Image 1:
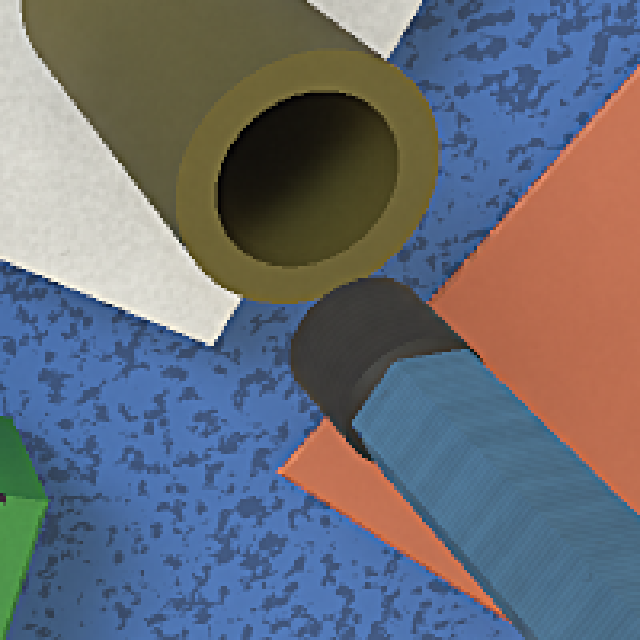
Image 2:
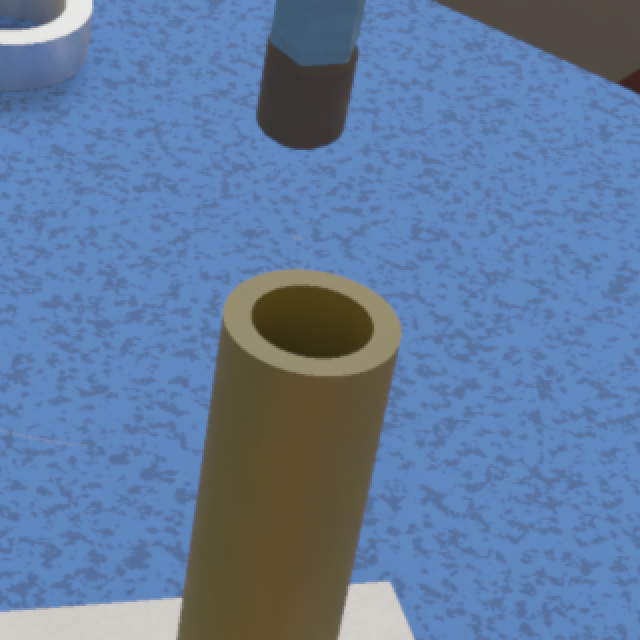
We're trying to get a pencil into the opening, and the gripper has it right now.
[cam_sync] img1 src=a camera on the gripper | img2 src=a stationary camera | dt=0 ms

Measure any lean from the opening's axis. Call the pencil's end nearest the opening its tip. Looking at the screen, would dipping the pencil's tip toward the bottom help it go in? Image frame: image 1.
Yes
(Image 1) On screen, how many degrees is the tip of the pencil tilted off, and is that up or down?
5°, up
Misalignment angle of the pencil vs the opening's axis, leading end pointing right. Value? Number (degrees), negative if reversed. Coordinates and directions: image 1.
-7
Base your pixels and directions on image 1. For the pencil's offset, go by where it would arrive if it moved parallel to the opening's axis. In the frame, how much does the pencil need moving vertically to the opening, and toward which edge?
3 mm, toward the top edge
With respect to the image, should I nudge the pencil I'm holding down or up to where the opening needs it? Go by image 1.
up
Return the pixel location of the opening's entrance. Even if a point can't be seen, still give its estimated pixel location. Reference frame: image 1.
(306, 180)
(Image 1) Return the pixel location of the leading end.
(350, 333)
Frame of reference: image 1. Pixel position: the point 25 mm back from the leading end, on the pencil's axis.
(551, 547)
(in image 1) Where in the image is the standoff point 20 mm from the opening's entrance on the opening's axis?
(402, 276)
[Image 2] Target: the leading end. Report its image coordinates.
(298, 128)
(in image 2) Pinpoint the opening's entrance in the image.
(312, 321)
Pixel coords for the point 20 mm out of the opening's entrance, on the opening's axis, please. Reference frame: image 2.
(343, 143)
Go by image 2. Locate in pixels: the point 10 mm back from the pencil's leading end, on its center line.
(314, 39)
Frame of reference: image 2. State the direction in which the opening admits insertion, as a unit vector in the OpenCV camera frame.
[-0.09, 0.76, 0.64]
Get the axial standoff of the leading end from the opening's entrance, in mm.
21 mm
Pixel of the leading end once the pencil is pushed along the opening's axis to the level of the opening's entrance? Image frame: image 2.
(269, 315)
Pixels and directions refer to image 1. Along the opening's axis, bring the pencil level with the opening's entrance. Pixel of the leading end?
(257, 227)
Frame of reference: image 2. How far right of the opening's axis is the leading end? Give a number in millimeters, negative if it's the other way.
-4
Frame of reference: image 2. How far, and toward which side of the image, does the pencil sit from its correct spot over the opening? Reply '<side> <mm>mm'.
left 4mm
